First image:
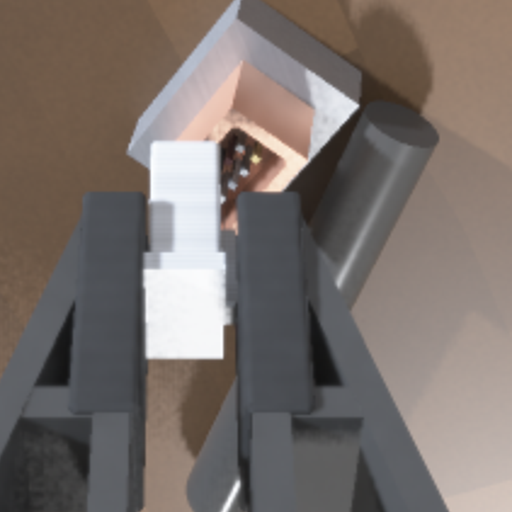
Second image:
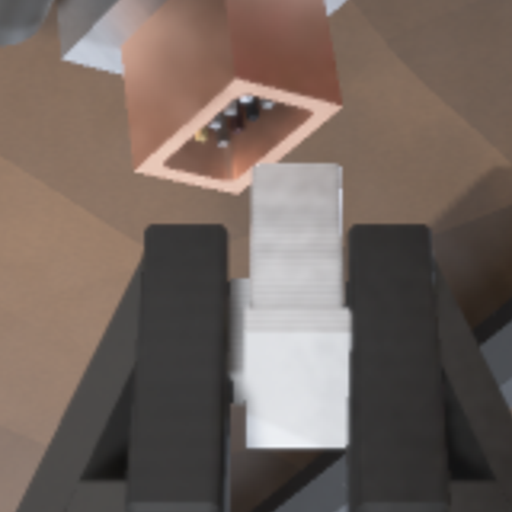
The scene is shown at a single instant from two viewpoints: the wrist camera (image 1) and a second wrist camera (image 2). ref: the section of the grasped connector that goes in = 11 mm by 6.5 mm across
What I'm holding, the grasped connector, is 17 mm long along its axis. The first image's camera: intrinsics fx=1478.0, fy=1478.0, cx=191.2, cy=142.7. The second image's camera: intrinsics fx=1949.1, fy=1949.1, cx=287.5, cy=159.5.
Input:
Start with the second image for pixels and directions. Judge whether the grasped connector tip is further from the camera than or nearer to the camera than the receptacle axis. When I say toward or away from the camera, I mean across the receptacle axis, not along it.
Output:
Further
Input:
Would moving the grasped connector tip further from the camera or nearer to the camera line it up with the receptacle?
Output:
Nearer
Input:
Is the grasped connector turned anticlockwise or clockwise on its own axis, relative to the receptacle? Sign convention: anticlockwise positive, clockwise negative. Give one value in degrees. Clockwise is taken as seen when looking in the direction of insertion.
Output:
34
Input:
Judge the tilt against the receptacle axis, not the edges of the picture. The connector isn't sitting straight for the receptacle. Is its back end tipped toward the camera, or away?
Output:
Toward
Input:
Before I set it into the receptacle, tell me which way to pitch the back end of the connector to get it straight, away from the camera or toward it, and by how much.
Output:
Away from the camera by 17°
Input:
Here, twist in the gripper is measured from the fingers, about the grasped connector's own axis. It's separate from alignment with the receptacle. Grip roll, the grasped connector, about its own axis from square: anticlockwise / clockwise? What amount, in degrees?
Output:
0°
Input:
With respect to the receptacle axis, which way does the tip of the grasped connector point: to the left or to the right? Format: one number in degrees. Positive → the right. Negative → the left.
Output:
6
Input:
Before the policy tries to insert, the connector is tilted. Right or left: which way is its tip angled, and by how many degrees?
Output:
Right, 6 degrees
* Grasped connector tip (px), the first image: (185, 179)
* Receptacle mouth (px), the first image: (229, 181)
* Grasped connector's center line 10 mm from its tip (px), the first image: (185, 256)
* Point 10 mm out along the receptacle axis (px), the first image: (217, 232)
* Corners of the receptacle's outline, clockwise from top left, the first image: (234, 124), (289, 162), (223, 236), (170, 199)
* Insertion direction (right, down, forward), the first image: [0.13, -0.47, 0.87]
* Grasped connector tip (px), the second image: (296, 213)
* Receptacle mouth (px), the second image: (237, 139)
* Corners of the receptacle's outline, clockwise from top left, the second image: (158, 166), (241, 92), (317, 111), (232, 183)
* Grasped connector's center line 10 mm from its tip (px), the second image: (296, 315)
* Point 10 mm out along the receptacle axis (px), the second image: (253, 258)
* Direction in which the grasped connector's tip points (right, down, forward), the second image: [0.00, -0.70, 0.72]
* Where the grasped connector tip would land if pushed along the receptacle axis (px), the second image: (286, 152)
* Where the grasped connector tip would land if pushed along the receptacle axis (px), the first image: (192, 154)
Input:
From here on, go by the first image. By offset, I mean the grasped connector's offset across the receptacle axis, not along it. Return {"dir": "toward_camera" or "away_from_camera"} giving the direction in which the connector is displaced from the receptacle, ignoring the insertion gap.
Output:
{"dir": "toward_camera"}
